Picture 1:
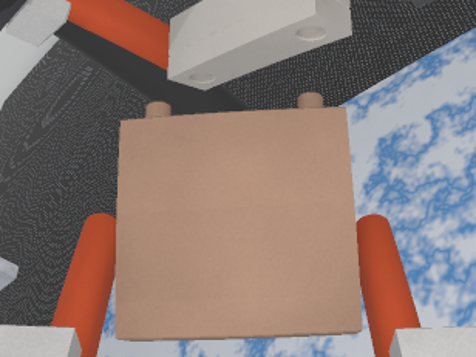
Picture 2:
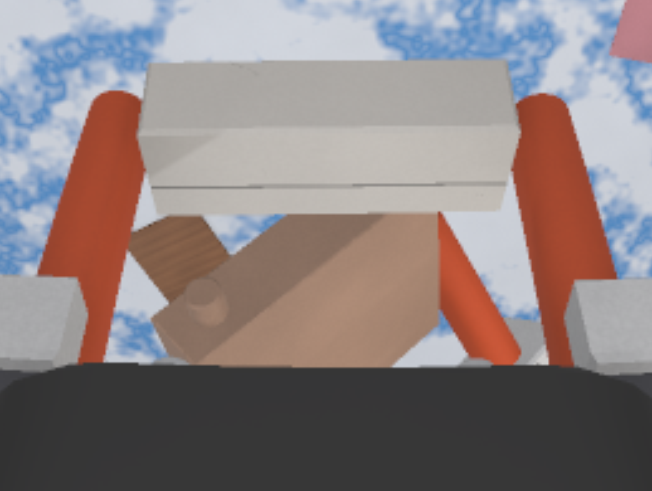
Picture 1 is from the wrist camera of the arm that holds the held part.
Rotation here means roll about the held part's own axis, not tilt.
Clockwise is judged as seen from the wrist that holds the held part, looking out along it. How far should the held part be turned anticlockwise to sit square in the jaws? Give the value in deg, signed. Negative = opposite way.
-4.8
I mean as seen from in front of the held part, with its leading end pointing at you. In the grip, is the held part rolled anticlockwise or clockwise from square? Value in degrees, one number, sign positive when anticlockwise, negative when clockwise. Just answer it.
-4.8
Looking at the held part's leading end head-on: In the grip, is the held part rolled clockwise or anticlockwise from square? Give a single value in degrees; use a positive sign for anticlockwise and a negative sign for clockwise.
-4.8
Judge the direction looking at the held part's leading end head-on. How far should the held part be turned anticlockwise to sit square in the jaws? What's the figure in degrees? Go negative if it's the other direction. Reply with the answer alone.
4.8
